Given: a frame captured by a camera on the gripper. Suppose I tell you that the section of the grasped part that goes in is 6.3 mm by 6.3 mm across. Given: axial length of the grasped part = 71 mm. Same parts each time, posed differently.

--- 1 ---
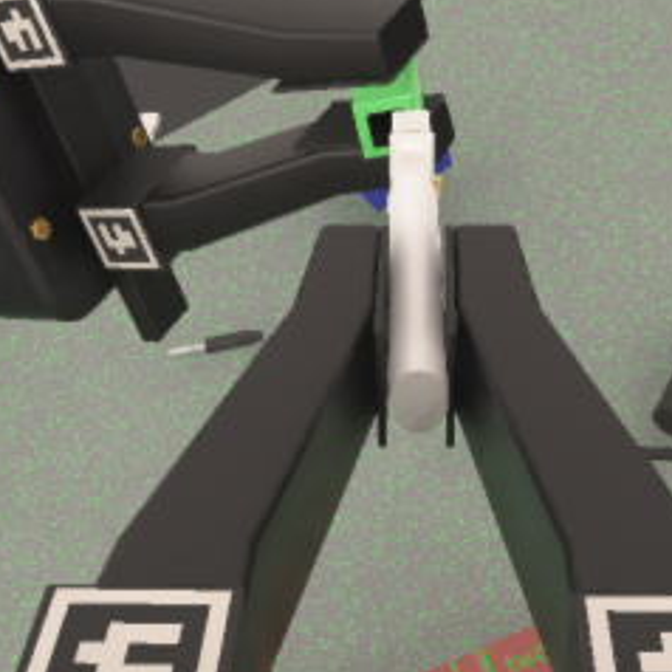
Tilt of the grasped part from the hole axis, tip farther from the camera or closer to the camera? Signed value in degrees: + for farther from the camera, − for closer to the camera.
0
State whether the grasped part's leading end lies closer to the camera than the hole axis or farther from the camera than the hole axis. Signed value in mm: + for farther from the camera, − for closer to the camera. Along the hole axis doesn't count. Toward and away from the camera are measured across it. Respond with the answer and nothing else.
-0.6
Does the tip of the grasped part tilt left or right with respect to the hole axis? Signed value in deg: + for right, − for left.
0
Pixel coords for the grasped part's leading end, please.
[410, 126]
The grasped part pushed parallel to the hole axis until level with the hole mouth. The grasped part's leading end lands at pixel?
[410, 124]
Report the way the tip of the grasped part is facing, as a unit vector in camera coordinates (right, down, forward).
[0.02, -0.61, 0.79]
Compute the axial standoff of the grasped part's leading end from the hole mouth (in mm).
0.8 mm

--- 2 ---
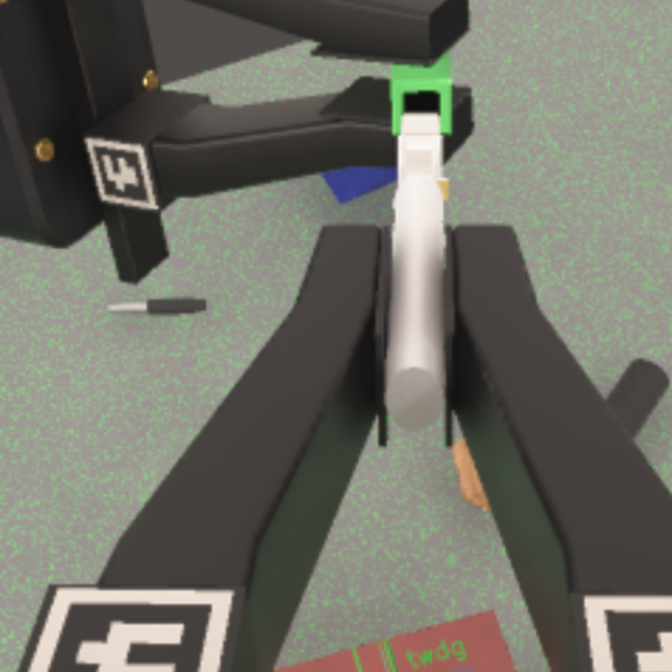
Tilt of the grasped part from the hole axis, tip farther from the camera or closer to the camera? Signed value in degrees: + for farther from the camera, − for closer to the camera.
0
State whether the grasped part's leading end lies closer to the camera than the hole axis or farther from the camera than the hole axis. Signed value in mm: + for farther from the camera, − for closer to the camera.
0.0
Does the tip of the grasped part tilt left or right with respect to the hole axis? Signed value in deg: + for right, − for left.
0
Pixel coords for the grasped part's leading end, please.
[420, 130]
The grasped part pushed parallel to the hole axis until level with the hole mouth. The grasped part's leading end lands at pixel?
[421, 108]
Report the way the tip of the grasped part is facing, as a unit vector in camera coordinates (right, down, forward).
[0.05, -0.60, 0.80]
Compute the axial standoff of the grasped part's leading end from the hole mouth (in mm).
8.5 mm

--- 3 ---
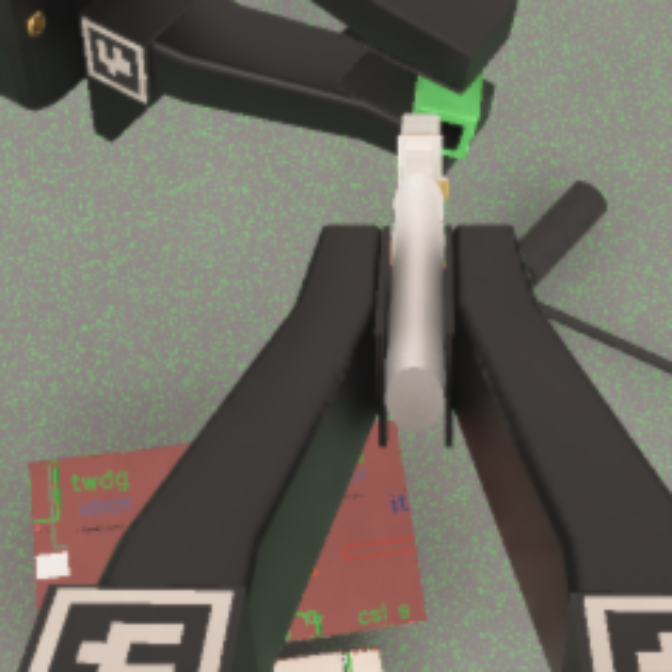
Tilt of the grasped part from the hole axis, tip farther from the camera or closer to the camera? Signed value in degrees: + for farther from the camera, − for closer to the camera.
+20
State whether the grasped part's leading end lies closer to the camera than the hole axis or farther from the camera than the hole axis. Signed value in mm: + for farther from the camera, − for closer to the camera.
-1.9
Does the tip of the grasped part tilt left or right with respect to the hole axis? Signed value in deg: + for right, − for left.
-3
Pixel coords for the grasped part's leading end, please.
[420, 130]
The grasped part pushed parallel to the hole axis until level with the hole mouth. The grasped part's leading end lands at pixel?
[421, 124]
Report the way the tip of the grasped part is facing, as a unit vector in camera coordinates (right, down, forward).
[0.05, -0.60, 0.80]
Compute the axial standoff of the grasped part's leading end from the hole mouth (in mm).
1.4 mm
